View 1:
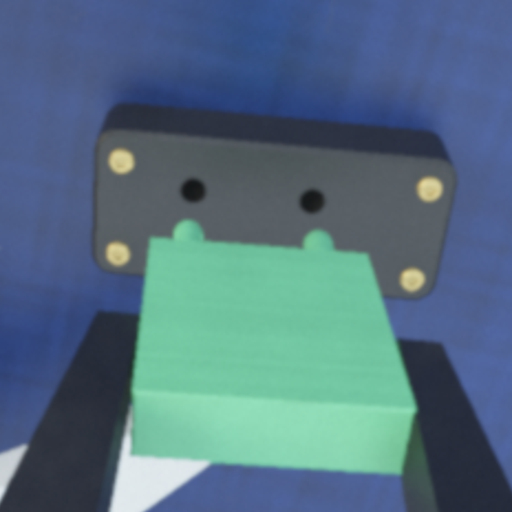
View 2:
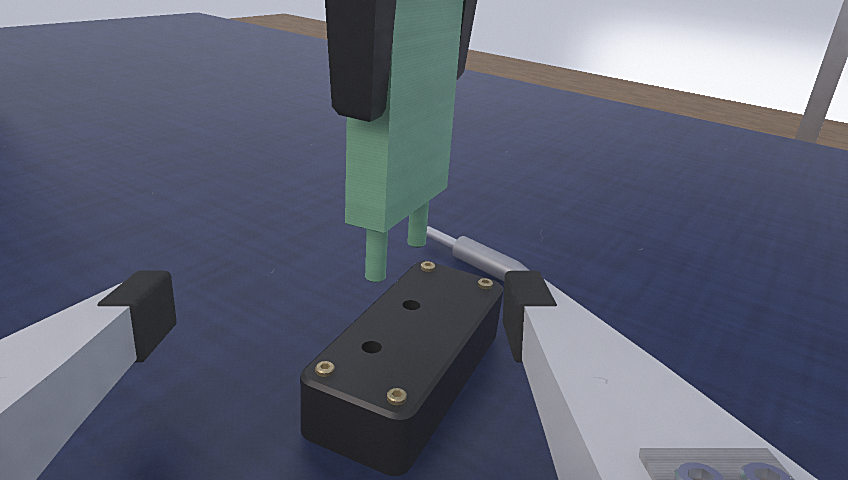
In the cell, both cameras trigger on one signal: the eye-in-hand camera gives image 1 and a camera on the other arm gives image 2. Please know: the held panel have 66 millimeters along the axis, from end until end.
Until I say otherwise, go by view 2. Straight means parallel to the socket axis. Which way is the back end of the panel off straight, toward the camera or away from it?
Away from the camera, by 2°.
